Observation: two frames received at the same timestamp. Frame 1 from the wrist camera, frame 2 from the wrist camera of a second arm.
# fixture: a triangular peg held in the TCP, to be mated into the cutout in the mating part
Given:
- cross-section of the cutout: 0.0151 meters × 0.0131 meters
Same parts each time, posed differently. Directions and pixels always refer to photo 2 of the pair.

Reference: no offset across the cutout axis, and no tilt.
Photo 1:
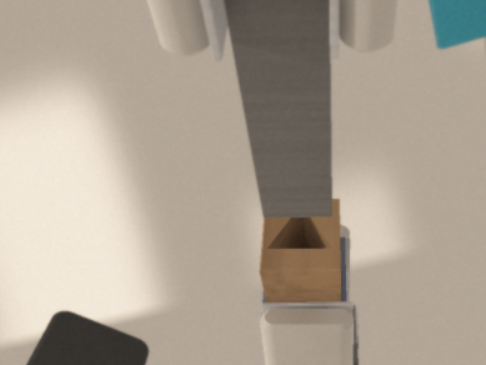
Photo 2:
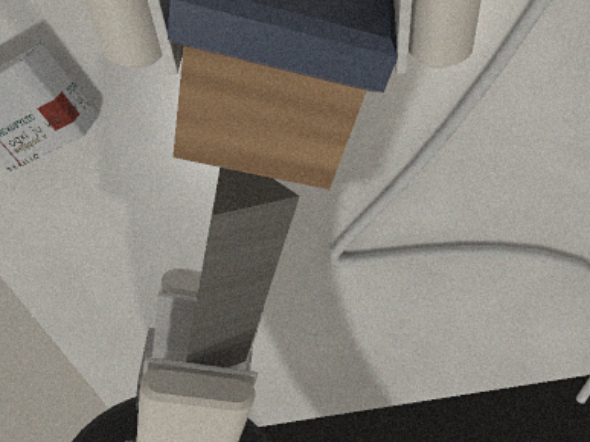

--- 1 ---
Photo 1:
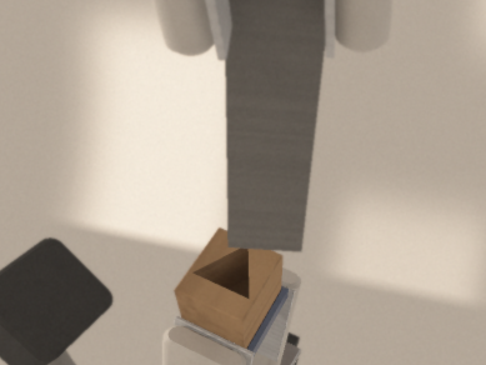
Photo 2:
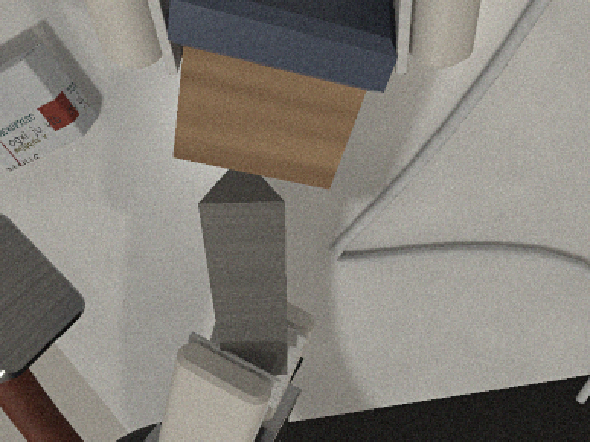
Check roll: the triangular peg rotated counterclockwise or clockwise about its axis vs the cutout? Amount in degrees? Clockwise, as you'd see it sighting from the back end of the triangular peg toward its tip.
counterclockwise, 24 deg

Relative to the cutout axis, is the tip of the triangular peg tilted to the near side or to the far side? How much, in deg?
far side, 4 deg

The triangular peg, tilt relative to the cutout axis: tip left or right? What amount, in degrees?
left, 13 deg
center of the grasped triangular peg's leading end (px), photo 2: [241, 185]
